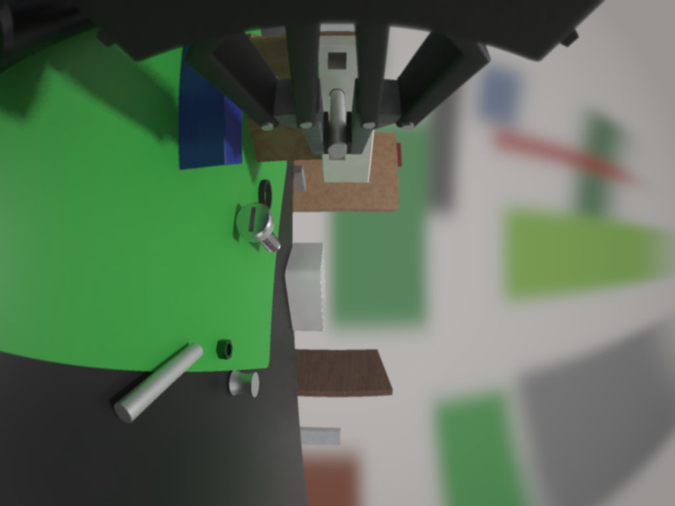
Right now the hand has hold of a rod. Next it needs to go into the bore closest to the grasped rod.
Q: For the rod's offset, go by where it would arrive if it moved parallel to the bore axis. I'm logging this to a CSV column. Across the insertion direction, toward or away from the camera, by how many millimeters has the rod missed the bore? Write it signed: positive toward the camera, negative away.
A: 3.5
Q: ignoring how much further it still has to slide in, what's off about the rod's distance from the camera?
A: it's too close
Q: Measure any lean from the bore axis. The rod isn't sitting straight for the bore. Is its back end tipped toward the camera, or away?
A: Away
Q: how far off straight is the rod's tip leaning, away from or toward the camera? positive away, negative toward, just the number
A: -2.4°
